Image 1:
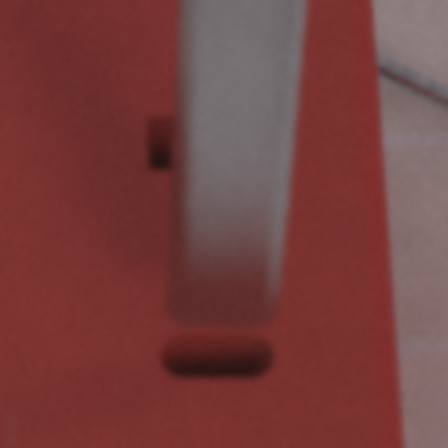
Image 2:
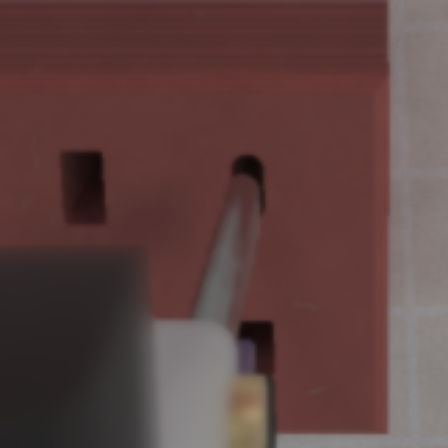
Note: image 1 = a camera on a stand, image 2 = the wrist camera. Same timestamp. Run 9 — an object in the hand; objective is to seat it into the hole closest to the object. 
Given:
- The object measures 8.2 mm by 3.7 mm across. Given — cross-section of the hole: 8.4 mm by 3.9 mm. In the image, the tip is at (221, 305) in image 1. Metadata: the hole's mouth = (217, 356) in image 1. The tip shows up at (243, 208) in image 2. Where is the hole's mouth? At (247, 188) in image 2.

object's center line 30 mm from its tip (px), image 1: (239, 49)
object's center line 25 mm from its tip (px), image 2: (218, 304)
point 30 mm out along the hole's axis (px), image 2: (220, 297)
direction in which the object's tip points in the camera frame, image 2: [0.00, -0.28, 0.96]
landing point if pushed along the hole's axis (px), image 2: (248, 187)
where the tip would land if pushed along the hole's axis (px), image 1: (218, 356)
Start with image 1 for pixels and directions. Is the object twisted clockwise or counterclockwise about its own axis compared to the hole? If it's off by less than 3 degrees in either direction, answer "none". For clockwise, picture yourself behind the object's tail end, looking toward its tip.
none
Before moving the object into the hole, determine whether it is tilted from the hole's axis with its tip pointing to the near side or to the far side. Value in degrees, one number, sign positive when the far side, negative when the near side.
0
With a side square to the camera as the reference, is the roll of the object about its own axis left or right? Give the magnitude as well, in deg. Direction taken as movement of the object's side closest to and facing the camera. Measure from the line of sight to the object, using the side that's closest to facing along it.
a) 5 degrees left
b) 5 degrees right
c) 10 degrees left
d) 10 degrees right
b
